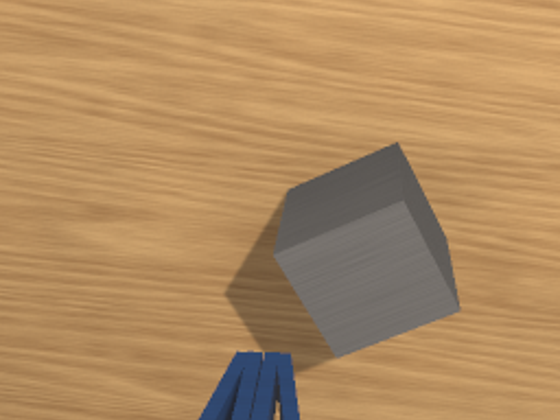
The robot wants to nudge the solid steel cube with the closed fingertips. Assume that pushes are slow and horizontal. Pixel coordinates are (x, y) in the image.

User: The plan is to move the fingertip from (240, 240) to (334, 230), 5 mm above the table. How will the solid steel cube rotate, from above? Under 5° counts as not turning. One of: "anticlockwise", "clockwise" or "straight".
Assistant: straight

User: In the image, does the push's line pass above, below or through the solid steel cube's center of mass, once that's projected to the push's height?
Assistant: Through it

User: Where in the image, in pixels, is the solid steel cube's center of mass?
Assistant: (368, 246)
